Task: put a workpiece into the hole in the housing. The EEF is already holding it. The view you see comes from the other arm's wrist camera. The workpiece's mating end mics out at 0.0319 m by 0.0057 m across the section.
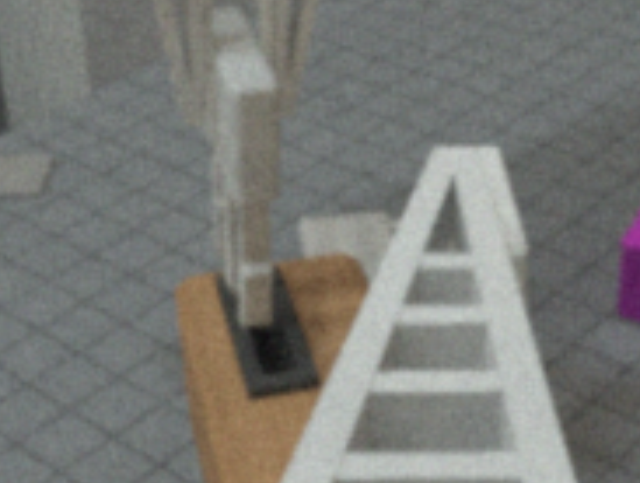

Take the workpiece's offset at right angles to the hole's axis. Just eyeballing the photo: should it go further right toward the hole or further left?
It should go further right.

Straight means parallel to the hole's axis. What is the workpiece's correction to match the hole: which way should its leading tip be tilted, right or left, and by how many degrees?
Right, 3 degrees
